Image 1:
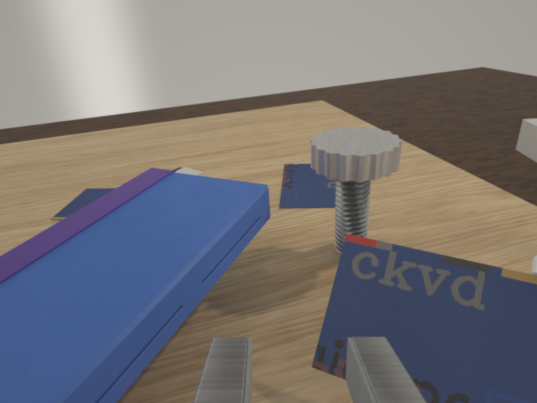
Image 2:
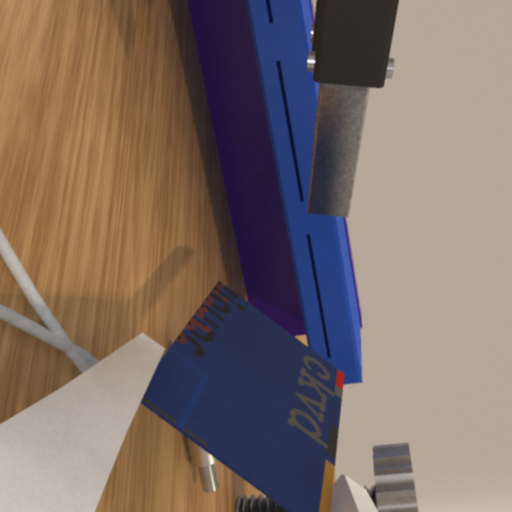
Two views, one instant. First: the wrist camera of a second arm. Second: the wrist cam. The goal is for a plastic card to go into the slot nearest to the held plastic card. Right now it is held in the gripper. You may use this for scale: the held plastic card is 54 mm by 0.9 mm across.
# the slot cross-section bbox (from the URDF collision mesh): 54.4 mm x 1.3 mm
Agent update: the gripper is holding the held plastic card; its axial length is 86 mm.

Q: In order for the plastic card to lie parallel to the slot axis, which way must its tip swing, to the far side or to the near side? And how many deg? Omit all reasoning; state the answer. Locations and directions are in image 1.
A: Near side, 1°
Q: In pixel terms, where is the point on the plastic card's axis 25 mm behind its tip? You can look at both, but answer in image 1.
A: (393, 316)
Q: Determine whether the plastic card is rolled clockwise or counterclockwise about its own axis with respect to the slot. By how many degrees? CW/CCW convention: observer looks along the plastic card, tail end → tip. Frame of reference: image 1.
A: Counterclockwise, 44°
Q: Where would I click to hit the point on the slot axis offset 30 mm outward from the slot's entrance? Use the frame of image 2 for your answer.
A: (315, 327)
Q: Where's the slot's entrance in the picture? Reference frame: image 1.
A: (235, 246)
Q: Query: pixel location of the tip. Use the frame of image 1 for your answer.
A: (329, 297)
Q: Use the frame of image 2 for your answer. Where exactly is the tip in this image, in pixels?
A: (281, 328)
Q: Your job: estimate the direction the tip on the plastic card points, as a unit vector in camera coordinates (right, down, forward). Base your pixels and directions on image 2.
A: [0.15, -0.24, 0.96]
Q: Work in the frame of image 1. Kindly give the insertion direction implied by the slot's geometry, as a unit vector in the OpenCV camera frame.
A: [-0.91, -0.14, 0.38]
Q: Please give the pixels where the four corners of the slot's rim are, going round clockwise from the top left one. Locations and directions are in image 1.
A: (259, 217), (259, 219), (204, 282), (203, 280)
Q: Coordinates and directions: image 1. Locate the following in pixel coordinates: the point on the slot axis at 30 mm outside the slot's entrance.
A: (298, 258)
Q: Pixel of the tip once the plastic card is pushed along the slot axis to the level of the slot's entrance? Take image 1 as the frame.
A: (228, 274)
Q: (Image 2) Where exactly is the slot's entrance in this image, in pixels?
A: (318, 297)
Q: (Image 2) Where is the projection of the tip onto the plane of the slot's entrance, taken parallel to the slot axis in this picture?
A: (292, 282)
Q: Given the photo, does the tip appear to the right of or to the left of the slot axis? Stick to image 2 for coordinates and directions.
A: Left
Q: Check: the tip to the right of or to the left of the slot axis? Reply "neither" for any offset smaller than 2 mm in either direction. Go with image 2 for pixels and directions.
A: Left
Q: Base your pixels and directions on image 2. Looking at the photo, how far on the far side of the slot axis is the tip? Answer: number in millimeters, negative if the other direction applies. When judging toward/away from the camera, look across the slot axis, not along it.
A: -4
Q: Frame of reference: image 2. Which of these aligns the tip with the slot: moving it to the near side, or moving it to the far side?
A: Far side
